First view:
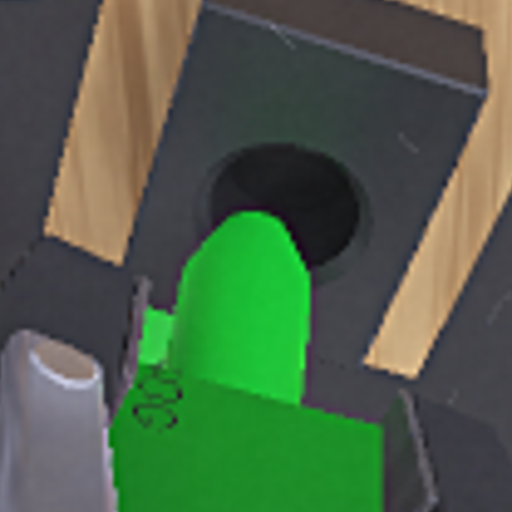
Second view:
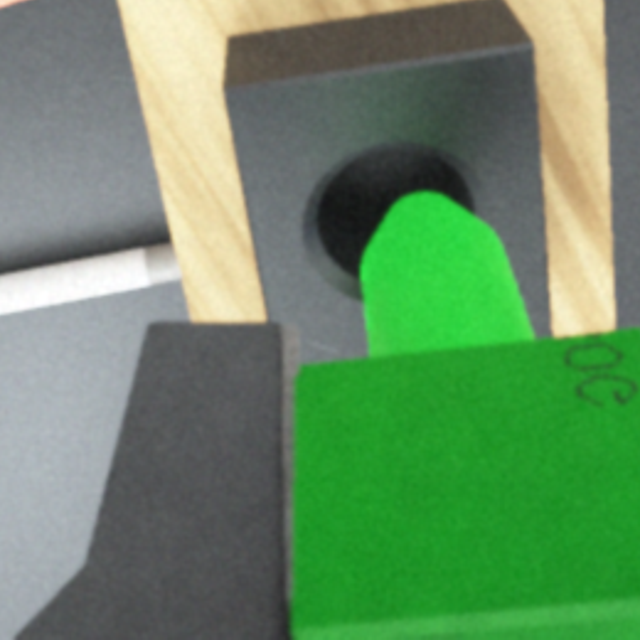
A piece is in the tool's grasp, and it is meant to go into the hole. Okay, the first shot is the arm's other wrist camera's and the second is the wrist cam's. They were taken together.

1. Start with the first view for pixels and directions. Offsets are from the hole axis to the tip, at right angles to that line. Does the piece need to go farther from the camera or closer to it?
Closer to the camera, by 1 mm.

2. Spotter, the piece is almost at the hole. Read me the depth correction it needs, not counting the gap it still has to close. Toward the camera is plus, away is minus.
+1 mm

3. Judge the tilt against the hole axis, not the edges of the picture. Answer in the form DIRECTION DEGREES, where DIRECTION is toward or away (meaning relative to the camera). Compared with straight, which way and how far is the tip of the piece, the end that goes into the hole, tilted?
toward 2

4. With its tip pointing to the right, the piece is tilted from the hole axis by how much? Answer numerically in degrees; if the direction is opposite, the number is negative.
-2

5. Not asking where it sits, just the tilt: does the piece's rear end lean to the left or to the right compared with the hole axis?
Right
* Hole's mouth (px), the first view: (282, 219)
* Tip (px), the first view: (253, 240)
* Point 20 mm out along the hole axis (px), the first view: (262, 334)
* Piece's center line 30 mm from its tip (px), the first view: (223, 438)
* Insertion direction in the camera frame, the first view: [0.13, -0.45, 0.88]
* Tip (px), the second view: (423, 226)
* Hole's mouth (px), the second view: (397, 227)
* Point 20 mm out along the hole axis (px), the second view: (425, 348)
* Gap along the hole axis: 3 mm
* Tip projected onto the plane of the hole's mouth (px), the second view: (419, 210)
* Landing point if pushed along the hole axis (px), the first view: (256, 224)

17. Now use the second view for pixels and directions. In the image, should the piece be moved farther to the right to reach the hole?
No

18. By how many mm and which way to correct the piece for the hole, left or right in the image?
3 mm left
